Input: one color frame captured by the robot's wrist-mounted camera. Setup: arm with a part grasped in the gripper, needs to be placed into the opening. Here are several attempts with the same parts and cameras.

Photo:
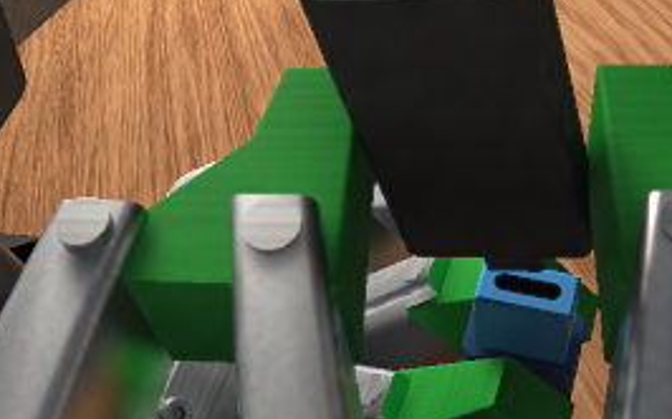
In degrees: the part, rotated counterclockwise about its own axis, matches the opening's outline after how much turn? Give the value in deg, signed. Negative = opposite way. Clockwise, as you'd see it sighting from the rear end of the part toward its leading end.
-8

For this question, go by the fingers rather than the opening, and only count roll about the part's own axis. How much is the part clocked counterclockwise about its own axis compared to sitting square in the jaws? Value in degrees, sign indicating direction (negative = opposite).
-6

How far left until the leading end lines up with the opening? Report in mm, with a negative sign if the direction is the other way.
-1
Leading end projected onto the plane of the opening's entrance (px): [515, 281]

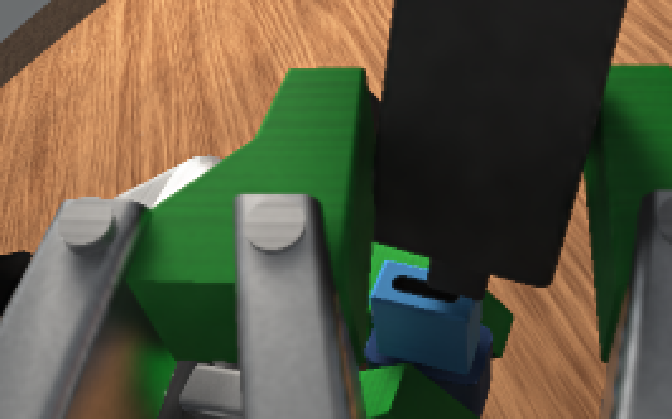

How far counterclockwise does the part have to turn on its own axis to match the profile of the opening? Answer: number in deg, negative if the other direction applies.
-1

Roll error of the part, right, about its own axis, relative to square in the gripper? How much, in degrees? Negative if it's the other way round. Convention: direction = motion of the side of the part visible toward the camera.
-14

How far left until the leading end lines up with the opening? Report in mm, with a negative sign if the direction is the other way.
3
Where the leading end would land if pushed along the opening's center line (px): [455, 293]

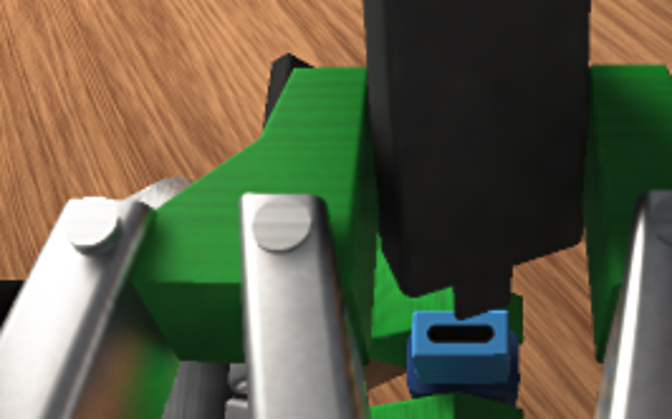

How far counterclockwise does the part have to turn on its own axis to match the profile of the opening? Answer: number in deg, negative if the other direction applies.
-22

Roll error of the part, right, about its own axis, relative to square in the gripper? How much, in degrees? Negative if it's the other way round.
22

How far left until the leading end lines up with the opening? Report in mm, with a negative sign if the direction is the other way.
3
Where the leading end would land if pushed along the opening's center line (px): [483, 335]

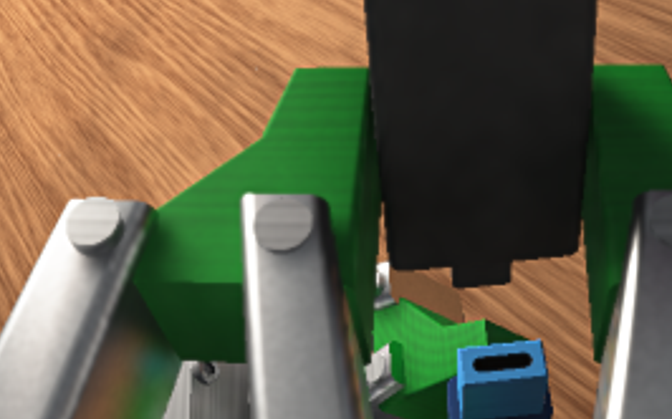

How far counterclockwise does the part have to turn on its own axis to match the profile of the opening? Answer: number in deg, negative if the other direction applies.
1

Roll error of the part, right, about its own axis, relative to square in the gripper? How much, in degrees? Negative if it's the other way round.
6

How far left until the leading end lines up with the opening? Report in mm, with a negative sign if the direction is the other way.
-3
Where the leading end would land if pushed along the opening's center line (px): [479, 366]

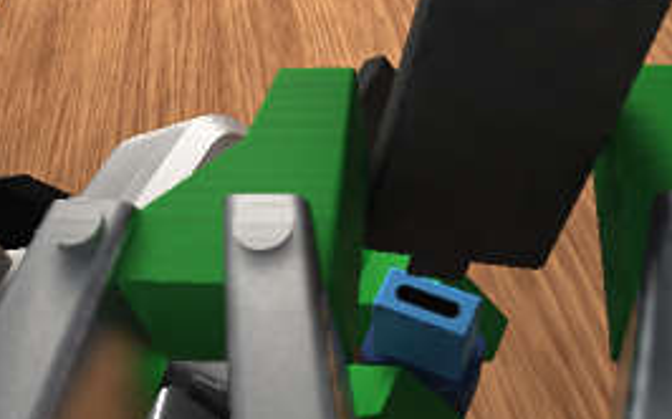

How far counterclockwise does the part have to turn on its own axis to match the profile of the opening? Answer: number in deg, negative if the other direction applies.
-20

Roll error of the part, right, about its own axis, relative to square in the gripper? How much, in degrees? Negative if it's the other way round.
0

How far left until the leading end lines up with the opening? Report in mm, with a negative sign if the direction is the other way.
0
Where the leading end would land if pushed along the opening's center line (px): [432, 291]

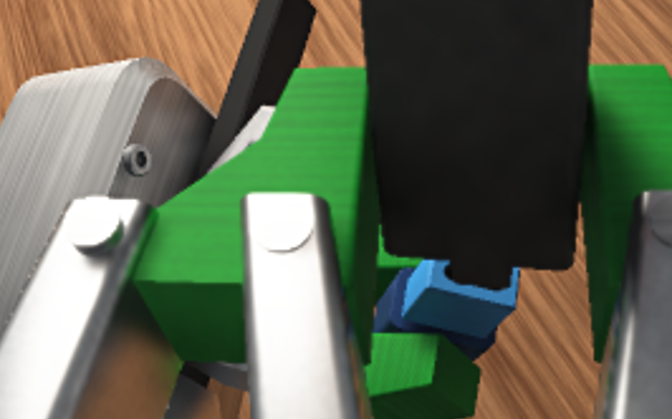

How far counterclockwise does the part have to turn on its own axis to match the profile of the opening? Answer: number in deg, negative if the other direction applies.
0

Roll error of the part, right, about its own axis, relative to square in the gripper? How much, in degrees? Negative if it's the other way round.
-7

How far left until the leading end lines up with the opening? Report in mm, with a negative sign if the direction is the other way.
-2
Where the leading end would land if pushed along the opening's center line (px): [462, 303]
